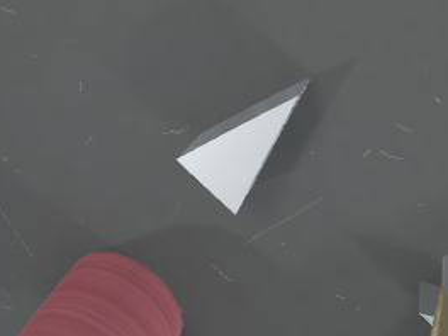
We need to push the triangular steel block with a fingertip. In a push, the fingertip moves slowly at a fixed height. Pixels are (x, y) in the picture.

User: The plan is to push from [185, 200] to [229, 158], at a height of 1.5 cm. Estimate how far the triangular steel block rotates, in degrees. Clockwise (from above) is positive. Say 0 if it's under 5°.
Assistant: 0
